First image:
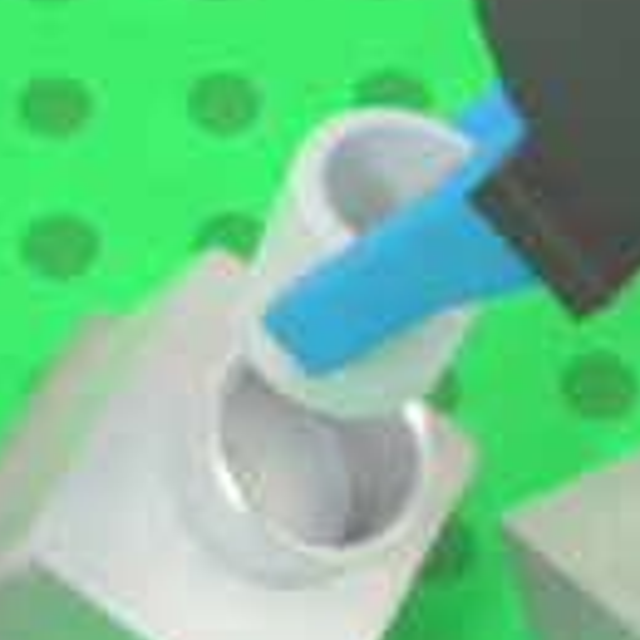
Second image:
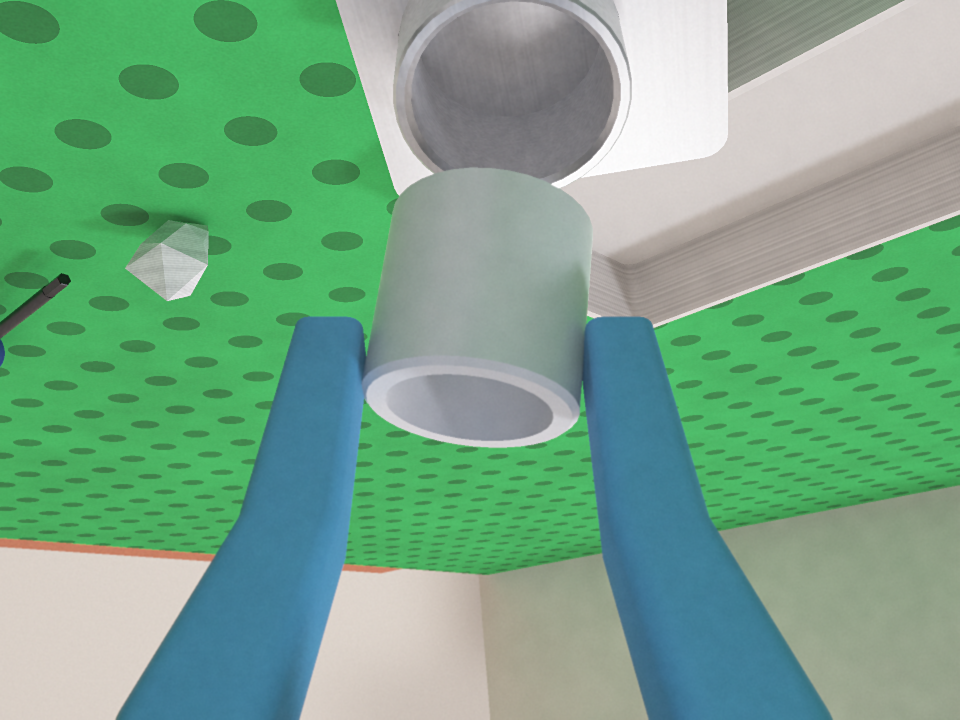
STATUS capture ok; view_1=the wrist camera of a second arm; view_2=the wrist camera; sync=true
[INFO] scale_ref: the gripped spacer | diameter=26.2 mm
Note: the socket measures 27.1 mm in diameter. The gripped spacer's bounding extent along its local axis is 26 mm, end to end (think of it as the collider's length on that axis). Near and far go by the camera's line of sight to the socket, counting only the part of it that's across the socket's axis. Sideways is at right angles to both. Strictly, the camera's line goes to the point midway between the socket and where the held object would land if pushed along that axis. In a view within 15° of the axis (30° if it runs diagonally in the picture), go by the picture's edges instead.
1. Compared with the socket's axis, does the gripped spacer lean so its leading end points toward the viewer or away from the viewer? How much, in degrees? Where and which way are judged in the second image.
Toward, 19°
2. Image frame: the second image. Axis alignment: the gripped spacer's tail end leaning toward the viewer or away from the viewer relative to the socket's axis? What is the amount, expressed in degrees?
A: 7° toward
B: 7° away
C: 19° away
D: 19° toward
C
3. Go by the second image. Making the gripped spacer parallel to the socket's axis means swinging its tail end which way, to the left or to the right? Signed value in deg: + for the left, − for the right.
-8
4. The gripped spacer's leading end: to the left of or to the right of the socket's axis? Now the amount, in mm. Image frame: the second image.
Left, 3.3 mm
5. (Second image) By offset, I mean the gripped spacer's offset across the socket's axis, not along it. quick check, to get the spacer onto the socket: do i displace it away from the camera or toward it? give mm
toward the camera, 9.9 mm
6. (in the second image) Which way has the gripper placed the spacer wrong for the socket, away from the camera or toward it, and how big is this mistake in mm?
Away from the camera, 9.9 mm.
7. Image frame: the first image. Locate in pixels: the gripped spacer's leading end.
[339, 330]
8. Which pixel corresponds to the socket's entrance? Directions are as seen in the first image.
[326, 439]
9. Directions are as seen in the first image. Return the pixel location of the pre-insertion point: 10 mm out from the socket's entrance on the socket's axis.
[365, 415]
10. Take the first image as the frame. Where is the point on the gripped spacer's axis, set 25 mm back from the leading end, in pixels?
[405, 194]
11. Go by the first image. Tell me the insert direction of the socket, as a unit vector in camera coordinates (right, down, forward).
[-0.35, 0.21, 0.91]
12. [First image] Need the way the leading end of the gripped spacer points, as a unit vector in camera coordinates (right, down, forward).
[-0.18, 0.50, 0.84]
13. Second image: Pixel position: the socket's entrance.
[512, 102]
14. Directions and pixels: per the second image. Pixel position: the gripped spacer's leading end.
[492, 229]
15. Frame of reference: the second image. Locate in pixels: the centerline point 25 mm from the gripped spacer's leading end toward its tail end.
[469, 405]
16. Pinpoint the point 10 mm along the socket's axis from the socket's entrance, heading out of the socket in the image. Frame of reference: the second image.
[514, 144]
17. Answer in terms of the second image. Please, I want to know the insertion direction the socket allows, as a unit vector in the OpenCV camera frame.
[0.00, -0.72, 0.70]
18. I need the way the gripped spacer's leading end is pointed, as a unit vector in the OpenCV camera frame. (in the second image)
[0.12, -0.90, 0.42]
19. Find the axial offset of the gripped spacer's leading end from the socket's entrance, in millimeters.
14.3 mm
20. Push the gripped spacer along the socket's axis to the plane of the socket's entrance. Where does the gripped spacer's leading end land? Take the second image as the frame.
[490, 166]
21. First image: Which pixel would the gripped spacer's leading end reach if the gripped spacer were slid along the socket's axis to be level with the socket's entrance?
[285, 368]
